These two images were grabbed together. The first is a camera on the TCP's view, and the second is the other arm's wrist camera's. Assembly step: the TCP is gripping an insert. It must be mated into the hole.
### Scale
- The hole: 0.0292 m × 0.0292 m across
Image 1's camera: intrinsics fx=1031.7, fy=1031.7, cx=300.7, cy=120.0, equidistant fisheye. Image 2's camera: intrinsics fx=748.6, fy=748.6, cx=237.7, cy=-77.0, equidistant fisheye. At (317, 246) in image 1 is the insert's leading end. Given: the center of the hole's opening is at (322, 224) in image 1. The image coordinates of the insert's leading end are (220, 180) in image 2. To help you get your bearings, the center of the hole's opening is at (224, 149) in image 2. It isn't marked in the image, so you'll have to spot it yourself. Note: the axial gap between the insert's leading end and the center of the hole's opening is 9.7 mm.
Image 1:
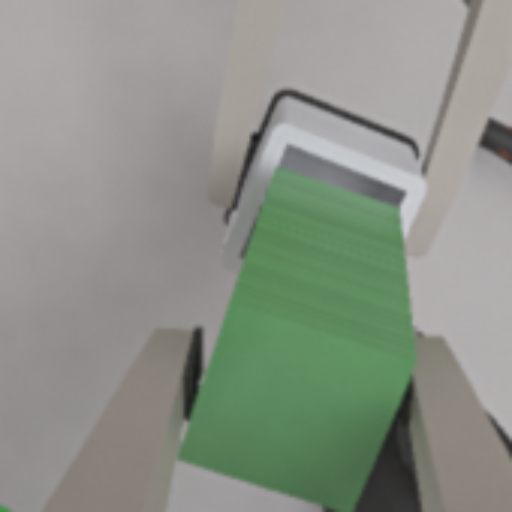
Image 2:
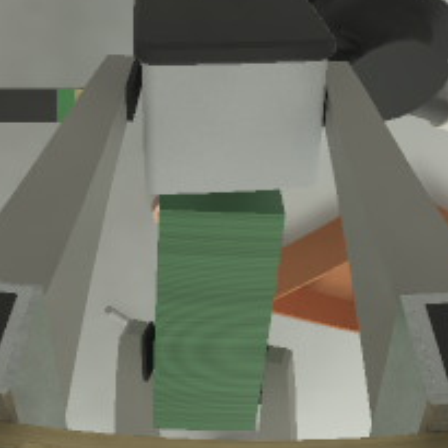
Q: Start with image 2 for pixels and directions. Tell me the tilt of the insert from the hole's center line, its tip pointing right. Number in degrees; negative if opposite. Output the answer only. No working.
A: 3

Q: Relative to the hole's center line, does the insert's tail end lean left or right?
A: Left

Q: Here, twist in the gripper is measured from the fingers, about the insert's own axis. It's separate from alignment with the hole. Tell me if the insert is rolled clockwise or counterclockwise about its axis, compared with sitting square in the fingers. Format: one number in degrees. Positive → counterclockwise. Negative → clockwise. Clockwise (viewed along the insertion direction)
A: -17

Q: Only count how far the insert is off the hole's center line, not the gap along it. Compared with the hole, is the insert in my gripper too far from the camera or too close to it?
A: It's too far from the camera.

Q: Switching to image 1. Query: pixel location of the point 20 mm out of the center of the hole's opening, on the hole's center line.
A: (323, 255)

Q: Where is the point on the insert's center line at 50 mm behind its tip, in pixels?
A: (303, 339)

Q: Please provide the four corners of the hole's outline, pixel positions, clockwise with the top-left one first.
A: (287, 142), (407, 191), (356, 302), (238, 257)

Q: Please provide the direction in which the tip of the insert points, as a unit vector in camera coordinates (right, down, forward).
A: [0.06, -0.20, 0.98]

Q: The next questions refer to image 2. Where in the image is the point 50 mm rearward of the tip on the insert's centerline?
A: (207, 330)

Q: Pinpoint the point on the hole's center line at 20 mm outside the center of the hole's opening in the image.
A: (222, 219)

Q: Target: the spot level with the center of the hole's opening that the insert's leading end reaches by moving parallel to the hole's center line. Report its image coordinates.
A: (220, 145)

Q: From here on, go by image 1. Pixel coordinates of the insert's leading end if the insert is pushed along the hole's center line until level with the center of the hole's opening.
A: (316, 231)
